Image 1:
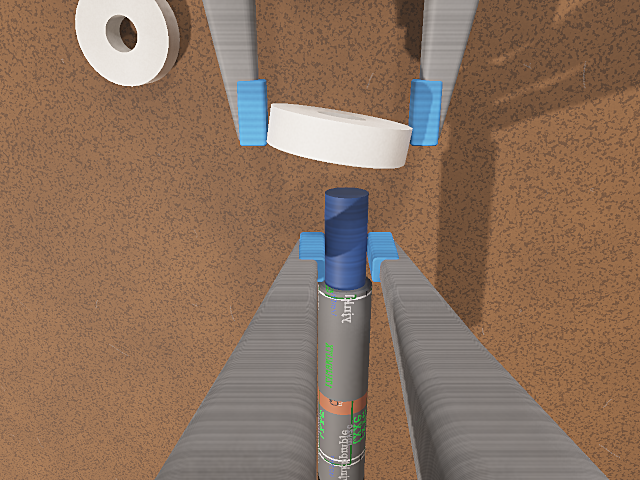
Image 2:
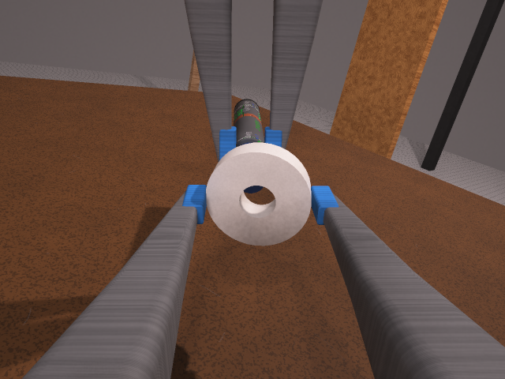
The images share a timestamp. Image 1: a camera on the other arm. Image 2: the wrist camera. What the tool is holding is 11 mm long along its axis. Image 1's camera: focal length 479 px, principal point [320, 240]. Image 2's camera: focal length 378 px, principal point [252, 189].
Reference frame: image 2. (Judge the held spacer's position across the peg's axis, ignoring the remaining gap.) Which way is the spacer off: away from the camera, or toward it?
toward

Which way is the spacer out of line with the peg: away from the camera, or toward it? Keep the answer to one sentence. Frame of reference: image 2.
It is out of line toward the camera.

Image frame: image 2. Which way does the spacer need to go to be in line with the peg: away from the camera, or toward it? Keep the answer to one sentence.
It needs to go away from the camera.

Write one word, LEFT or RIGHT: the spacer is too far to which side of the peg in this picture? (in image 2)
RIGHT

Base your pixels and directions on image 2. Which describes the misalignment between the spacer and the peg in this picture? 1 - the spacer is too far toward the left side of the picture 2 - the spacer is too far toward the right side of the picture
2

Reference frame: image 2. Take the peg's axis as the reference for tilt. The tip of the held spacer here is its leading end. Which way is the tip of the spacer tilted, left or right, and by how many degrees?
Right, 9 degrees
